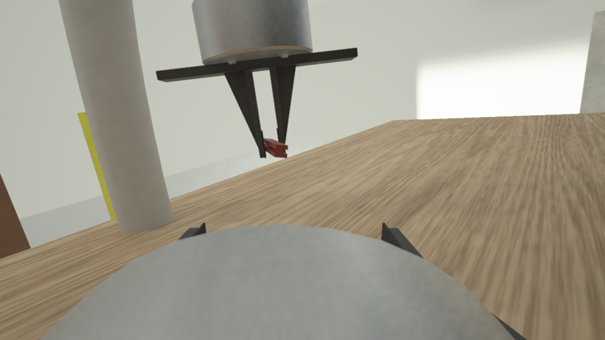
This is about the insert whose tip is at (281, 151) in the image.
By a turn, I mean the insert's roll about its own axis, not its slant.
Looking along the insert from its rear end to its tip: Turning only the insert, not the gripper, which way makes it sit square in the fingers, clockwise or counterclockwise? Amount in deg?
Clockwise, 14°
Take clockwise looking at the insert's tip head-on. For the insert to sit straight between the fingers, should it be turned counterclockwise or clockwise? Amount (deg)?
Counterclockwise, 14°
